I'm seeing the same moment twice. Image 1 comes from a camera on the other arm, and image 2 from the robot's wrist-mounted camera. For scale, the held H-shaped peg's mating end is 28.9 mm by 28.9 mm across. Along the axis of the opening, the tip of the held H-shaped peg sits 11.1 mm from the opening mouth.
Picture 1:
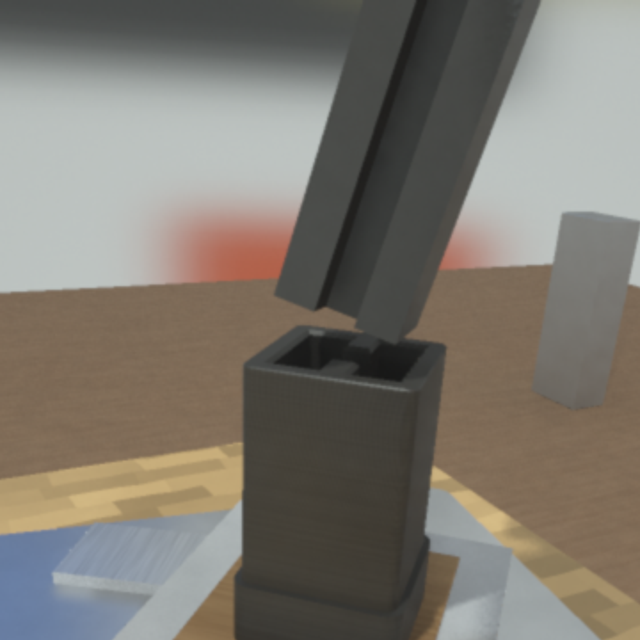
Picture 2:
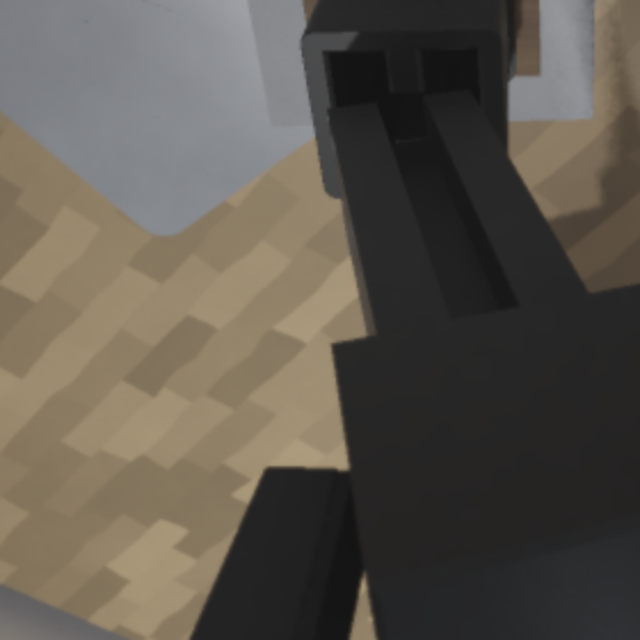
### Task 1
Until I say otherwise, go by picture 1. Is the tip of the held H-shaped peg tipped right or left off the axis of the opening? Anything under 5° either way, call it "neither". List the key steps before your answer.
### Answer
Tip at [349, 312]
50 mm back along its center line: [428, 85]
If it were straight, that would be at [364, 70]
The difference has a component of 64.3 px right
At about 4.83 px/mm, that's 64.3 / 4.83 = 13.3 mm
Its tail end leans asin(13.3 / 50) = 15° that way, so its tip points left
Final answer: Left

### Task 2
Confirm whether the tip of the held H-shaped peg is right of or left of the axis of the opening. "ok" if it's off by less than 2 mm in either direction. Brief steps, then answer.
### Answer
Tip at [349, 312], opening at [351, 353]
Gap along the axis ≈ 11.1 mm
Pushed straight in, it lands at [346, 358]
Its miss has a component of 4.1 px left
Scale that way ≈ 4.14 px/mm
Offset = 4.1 / 4.14 = 1.0 mm
Final answer: ok

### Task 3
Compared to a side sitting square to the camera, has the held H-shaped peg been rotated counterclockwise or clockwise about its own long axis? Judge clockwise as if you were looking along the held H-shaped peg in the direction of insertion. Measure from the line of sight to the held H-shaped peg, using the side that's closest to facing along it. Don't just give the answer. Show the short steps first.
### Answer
Across its tip, its midline runs from [293, 289] to [406, 335]
Square to the camera, that would run from [290, 291] to [407, 333]
So it's rolled about 11° clockwise
Final answer: Clockwise

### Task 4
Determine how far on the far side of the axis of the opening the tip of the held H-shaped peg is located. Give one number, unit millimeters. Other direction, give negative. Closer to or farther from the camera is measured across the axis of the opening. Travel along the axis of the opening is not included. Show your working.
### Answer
Picture 1: tip at [349, 312], opening at [351, 353]
Picture 2: tip at [406, 163], opening at [409, 118]
Let g be the gap along the axis, d the offset away from picture 1's camera, and s the offset to the right in picture 1
s ≈ -1.0 mm
In picture 1 it looks 9.4 mm out along the axis: 0.96 g + 0.28 d = 9.4
In picture 2 it looks 9.2 mm out along the axis: 0.5 g - 0.76 d - 0.41 s = 9.2
Solving: g = 11.0 mm, d = -4.3 mm
Final answer: -4.3
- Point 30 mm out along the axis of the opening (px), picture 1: [359, 225]
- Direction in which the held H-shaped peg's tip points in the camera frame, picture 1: [-0.32, 0.87, 0.38]
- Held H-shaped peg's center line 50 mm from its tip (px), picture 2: [452, 289]
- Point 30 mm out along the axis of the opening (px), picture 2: [395, 196]
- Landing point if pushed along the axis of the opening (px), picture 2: [411, 136]
